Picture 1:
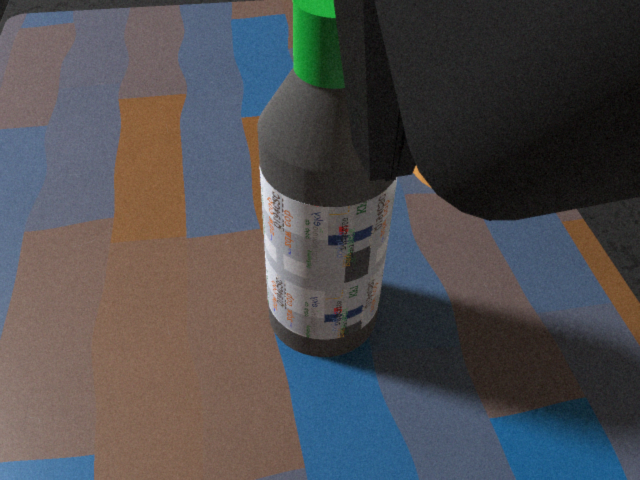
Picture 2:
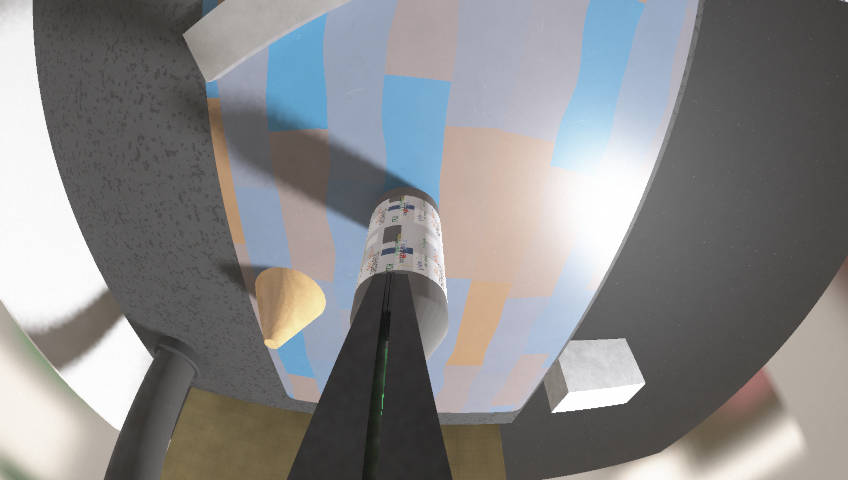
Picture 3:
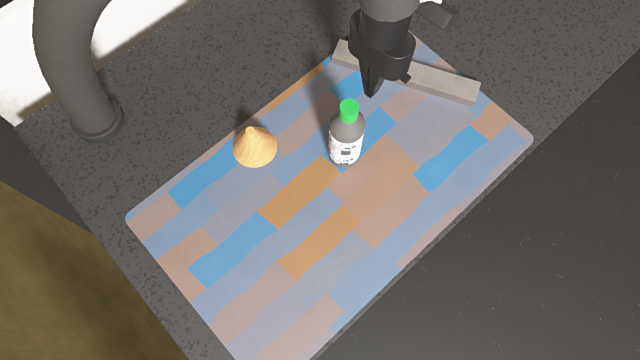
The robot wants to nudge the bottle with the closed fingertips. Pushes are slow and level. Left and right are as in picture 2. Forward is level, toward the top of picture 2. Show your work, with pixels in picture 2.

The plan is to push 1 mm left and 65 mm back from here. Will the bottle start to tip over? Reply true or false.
Center of mass: (402, 272)
Path: (392, 287) to (397, 373)
The push is 140 mm up, and the edge of the base is 28 mm past the center of mass.
Tipping takes table friction over about 0.2, and most tables have more.
Answer: true
